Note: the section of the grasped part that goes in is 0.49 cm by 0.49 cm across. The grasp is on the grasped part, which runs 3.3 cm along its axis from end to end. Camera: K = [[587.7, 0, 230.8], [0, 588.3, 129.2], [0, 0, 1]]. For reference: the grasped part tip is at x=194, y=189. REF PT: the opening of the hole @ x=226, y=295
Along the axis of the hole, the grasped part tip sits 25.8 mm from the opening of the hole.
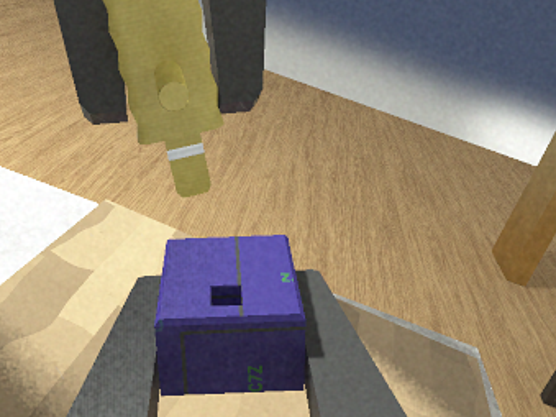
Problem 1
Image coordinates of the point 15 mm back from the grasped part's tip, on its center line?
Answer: x=172, y=92

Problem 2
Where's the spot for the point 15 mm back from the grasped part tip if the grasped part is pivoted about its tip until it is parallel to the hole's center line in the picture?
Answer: x=188, y=90

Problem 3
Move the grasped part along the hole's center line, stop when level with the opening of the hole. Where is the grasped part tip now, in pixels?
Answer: x=202, y=333

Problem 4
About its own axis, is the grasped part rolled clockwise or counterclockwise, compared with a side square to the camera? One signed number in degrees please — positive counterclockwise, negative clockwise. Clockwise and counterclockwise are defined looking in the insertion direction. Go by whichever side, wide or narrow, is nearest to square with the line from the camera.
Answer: 0

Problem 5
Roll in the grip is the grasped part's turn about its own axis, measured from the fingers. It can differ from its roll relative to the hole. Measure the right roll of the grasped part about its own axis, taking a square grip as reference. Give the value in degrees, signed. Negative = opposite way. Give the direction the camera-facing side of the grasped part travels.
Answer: 0

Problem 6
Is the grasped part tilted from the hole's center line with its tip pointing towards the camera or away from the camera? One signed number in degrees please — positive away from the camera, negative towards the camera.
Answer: 0

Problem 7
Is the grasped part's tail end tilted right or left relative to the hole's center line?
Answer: Left

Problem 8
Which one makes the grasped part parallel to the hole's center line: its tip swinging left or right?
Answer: Left

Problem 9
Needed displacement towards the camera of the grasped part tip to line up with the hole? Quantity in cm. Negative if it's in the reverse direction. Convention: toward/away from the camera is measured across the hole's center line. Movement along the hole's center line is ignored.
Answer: -0.92
